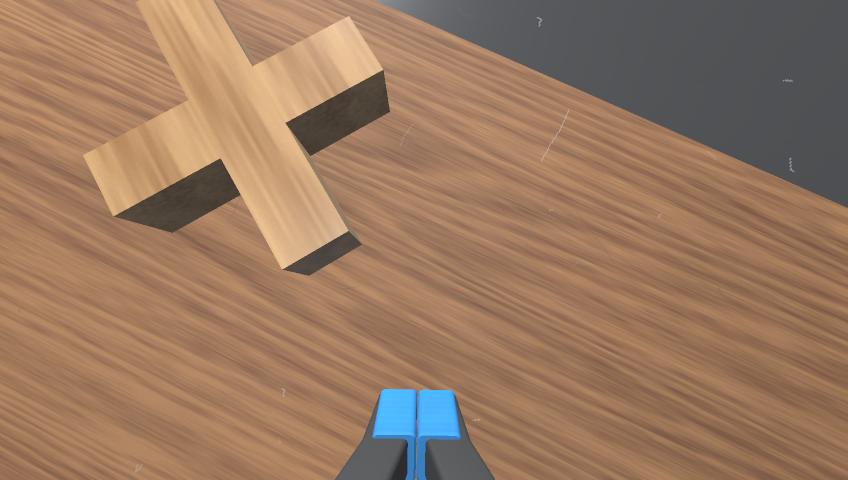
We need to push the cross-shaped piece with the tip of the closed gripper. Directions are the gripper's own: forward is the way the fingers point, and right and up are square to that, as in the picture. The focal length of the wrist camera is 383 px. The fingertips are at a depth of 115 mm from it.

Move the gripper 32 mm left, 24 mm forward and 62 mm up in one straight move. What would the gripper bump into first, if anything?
The cross-shaped piece

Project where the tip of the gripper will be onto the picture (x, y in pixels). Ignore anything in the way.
(325, 197)
